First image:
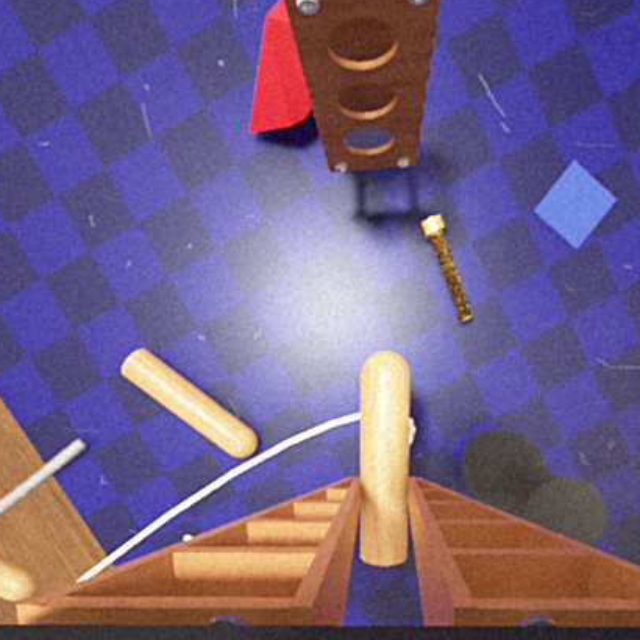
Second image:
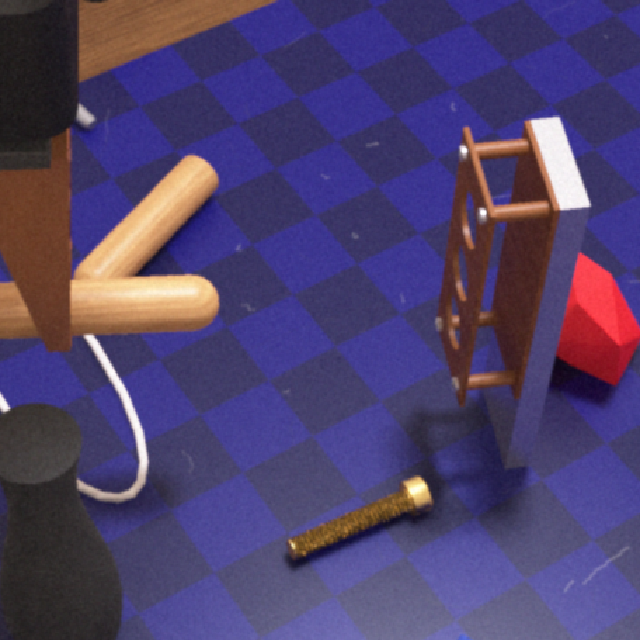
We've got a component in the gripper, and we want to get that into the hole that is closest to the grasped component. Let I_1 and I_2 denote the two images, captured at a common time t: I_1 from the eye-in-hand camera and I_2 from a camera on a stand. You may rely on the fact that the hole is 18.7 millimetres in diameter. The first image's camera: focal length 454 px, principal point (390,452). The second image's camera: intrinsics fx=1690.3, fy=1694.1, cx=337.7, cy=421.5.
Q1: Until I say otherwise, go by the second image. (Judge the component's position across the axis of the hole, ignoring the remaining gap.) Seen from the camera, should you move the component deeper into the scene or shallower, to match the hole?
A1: Shallower

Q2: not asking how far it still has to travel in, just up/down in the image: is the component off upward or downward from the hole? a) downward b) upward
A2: a

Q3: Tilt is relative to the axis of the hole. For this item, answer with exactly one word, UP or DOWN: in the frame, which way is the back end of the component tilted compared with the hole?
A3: UP

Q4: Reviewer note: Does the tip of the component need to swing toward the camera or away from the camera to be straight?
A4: The tip needs to swing 3° away from the camera.
